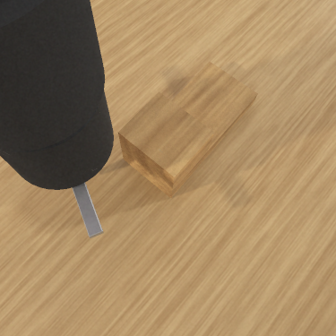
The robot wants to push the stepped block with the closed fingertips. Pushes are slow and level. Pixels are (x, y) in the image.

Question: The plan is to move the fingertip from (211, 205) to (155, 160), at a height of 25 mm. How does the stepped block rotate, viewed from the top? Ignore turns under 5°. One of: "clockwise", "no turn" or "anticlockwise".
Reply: clockwise
